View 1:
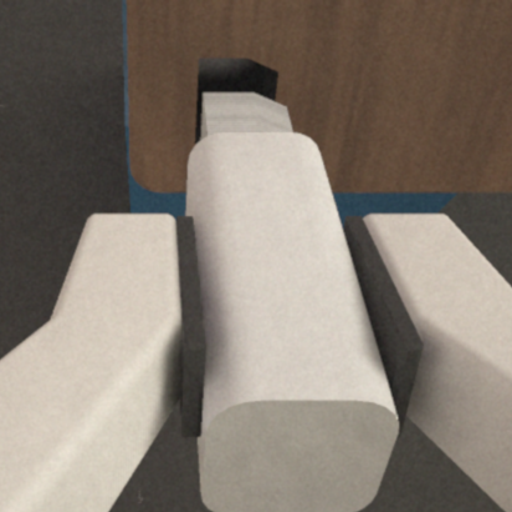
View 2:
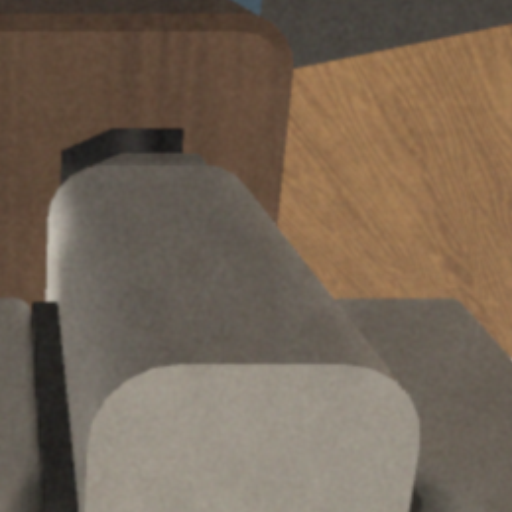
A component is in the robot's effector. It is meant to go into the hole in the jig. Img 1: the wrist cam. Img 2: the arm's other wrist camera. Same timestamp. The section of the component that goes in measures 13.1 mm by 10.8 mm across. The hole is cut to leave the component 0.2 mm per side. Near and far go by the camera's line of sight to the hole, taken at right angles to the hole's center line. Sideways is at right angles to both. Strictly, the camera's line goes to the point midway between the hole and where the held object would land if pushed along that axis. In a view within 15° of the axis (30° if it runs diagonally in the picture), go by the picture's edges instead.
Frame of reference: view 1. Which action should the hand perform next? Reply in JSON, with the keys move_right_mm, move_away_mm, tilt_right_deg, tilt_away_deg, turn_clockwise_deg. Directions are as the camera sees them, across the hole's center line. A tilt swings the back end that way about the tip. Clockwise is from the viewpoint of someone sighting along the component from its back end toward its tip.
{"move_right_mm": 0.0, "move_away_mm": 0.0, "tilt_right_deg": 0, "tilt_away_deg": 0, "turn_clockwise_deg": 0}
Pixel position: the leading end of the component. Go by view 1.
[241, 137]
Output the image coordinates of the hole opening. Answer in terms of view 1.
[235, 102]
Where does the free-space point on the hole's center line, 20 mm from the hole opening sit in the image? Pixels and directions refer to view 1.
[249, 183]
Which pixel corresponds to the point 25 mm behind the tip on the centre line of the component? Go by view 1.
[261, 258]
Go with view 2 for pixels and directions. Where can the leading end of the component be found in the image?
[130, 228]
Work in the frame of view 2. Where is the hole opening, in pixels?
[119, 201]
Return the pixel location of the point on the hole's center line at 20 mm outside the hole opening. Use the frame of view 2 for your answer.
[144, 266]
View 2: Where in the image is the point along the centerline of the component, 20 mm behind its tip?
[159, 305]
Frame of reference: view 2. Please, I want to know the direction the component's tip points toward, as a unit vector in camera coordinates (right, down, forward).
[0.00, -0.43, 0.90]
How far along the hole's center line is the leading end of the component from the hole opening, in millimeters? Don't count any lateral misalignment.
9.3 mm
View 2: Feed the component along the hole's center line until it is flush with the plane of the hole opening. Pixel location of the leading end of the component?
[119, 201]
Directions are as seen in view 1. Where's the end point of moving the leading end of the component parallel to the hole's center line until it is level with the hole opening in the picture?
[235, 102]
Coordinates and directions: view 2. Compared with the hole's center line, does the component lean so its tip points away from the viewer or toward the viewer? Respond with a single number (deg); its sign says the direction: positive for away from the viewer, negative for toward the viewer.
0
